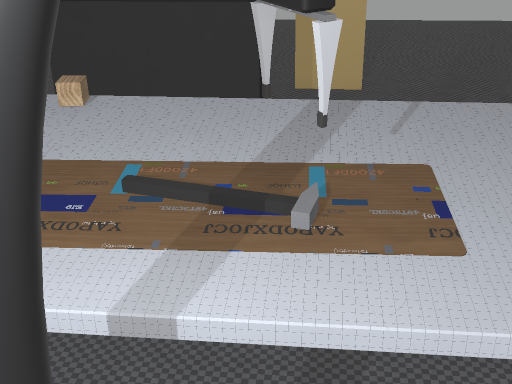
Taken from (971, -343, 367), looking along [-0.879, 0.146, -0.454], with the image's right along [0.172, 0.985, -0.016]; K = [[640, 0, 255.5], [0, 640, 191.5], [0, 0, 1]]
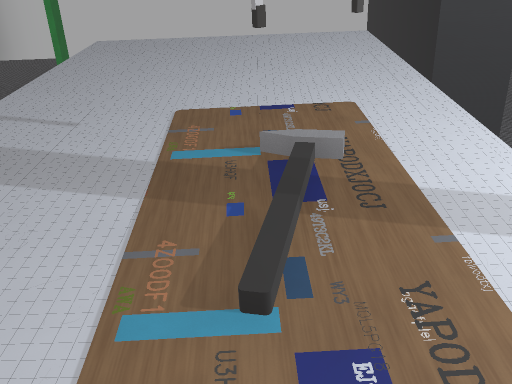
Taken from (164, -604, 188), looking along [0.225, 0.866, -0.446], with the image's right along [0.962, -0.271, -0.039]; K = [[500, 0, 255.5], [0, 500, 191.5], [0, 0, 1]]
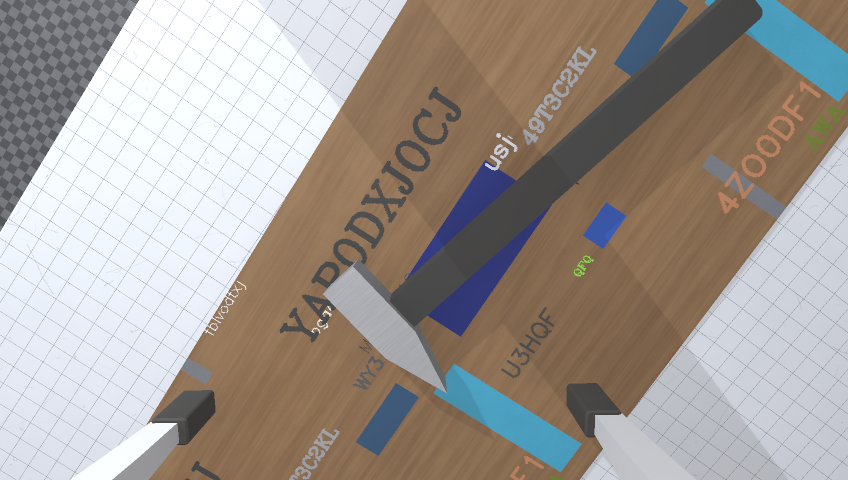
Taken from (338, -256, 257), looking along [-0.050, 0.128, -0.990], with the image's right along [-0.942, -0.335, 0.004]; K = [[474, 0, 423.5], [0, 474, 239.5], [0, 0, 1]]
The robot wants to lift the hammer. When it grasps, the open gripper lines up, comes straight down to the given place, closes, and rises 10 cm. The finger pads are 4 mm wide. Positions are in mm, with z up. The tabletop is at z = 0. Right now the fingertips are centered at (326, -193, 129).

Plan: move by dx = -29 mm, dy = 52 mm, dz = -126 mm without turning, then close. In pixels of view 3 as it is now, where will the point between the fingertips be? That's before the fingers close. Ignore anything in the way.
(424, 392)

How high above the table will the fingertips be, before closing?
3 mm

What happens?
The fingers miss it, and close on air.

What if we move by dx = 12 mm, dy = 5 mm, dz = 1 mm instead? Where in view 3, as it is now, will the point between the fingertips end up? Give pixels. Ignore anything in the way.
(344, 403)

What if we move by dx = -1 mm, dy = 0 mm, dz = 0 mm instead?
(395, 399)

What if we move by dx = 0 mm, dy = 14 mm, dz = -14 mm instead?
(379, 415)
